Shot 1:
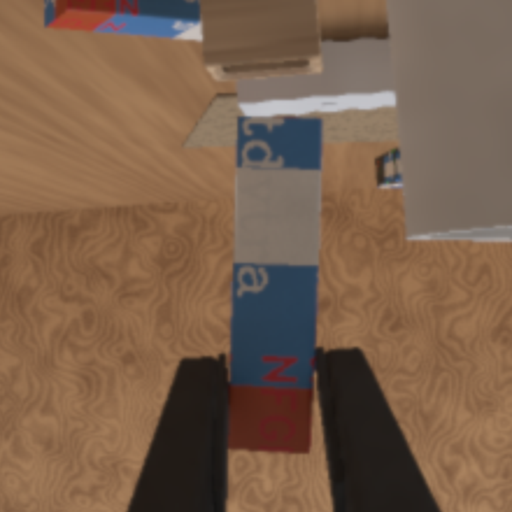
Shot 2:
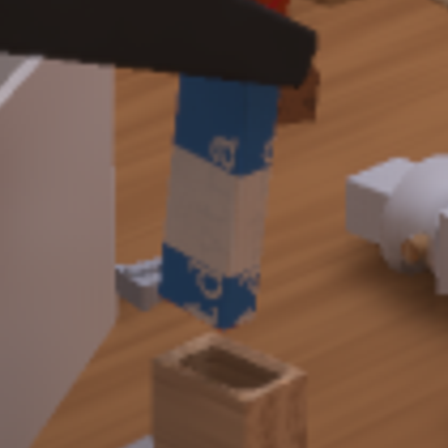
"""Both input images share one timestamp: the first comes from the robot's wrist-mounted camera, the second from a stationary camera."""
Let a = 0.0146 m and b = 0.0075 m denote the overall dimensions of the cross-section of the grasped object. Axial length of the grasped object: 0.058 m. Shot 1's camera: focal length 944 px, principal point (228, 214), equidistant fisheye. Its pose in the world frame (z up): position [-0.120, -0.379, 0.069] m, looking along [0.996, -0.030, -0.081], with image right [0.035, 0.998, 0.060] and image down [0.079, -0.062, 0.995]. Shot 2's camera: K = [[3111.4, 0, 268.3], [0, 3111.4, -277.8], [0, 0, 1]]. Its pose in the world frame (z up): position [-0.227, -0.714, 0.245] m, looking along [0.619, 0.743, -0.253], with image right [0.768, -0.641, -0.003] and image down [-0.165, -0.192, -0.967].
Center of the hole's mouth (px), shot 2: (228, 364)
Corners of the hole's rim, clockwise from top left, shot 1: (217, 68), (308, 60), (311, 71), (225, 78)
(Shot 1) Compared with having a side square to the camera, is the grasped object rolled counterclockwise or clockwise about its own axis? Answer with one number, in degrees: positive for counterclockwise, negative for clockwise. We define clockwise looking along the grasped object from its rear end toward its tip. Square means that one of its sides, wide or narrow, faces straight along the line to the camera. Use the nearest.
5
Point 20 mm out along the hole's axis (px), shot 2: (227, 242)
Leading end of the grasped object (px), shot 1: (280, 119)
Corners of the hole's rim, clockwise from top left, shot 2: (171, 357), (212, 338), (286, 370), (245, 390)
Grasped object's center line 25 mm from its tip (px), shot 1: (276, 262)
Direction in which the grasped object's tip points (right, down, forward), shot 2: [-0.10, 0.95, 0.29]
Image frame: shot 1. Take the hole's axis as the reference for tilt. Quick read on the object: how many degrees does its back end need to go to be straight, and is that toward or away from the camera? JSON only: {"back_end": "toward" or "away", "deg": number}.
{"back_end": "toward", "deg": 3}
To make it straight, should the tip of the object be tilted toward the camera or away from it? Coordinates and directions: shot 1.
The tip should be tilted 3° away from the camera.
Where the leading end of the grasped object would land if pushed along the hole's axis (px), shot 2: (206, 364)
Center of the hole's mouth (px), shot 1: (265, 69)
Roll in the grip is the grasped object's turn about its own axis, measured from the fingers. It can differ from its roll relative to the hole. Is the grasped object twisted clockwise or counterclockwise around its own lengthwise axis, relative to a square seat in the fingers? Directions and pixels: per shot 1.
Counterclockwise
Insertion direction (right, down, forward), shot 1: [-0.06, -0.99, 0.08]
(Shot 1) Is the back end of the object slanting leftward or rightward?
It slants leftward.
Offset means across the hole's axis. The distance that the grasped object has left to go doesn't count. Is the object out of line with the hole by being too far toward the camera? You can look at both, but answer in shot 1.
Yes
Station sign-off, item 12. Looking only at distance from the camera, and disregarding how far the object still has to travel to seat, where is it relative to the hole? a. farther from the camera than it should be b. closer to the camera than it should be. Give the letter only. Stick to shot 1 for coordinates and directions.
b
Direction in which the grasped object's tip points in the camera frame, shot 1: [0.03, -1.00, 0.02]
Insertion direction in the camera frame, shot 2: [0.00, 0.97, 0.25]
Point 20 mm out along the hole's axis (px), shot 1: (272, 179)
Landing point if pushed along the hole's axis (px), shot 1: (277, 65)
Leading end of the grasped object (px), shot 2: (205, 306)
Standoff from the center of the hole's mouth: 9.7 mm
